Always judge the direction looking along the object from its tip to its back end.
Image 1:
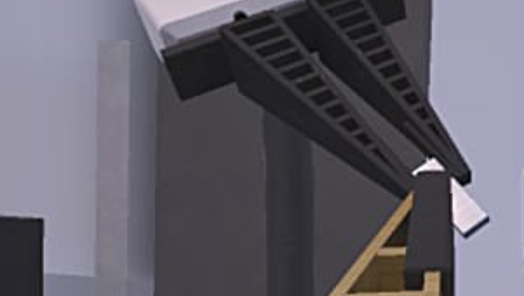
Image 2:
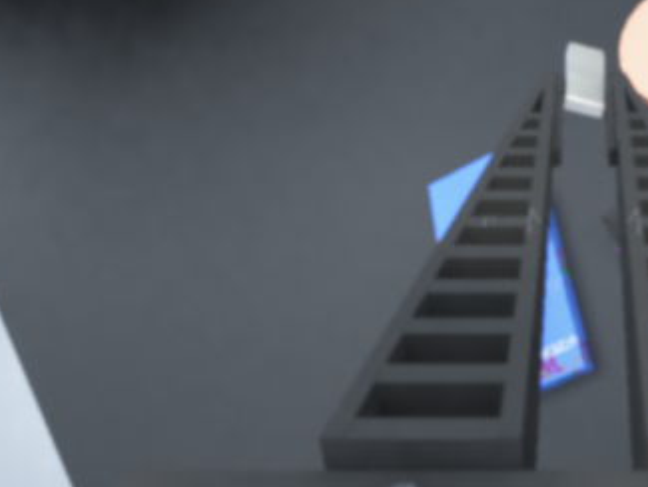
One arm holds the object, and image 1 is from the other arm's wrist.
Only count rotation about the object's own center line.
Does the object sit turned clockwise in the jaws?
no

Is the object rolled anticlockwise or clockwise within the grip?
anticlockwise
